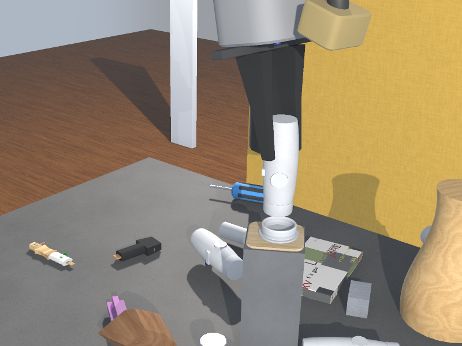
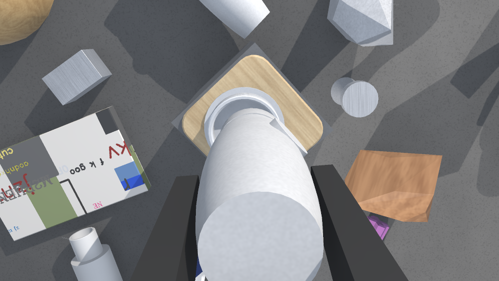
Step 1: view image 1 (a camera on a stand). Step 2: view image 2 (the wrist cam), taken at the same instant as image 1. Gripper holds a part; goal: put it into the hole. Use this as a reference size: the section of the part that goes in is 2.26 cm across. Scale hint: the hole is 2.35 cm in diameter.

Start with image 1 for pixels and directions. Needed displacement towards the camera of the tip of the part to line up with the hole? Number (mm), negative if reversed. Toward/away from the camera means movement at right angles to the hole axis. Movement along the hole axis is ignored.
-2
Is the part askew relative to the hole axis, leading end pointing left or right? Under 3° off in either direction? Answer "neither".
neither
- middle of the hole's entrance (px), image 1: (279, 223)
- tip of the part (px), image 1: (277, 210)
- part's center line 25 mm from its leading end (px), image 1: (279, 181)
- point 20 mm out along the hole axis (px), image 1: (280, 200)
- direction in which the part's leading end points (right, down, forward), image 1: [-0.03, 0.92, 0.39]
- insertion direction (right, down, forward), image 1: [-0.03, 0.92, 0.39]
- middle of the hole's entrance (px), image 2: (244, 132)
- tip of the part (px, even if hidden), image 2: (252, 140)
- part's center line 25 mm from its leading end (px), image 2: (253, 161)
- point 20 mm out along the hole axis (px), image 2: (244, 146)
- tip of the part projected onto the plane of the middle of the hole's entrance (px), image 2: (251, 132)
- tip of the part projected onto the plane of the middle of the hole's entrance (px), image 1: (276, 224)
